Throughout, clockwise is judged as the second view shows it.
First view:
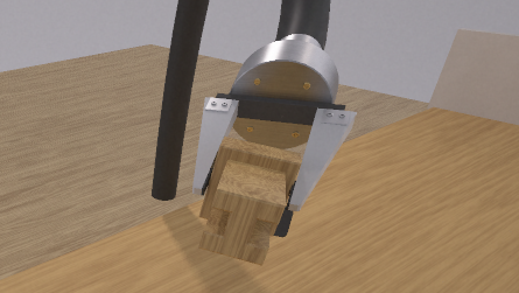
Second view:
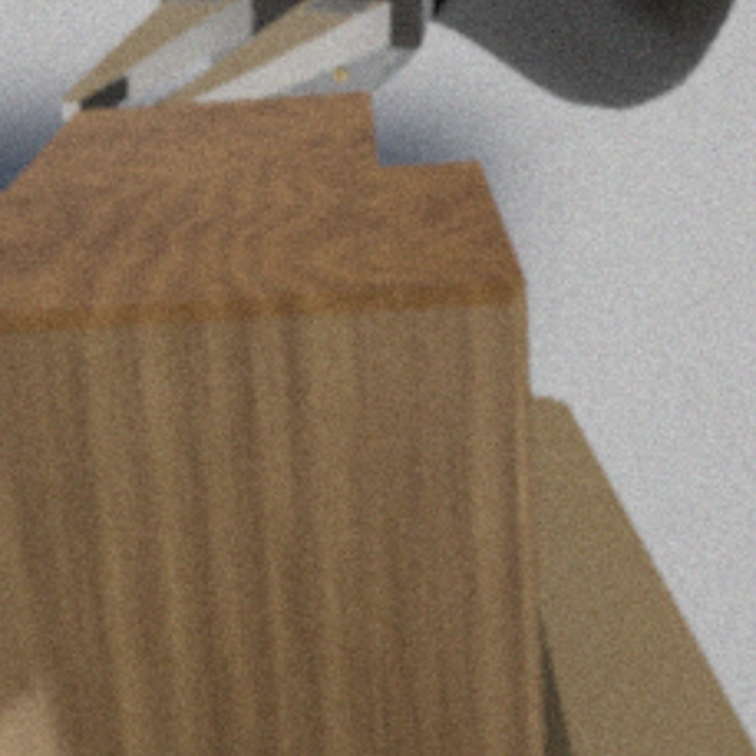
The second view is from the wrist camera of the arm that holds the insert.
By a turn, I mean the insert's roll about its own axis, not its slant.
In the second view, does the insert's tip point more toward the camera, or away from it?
away
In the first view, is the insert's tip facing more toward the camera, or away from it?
toward
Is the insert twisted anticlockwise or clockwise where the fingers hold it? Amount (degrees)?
anticlockwise, 6 degrees
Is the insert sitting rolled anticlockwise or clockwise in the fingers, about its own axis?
anticlockwise
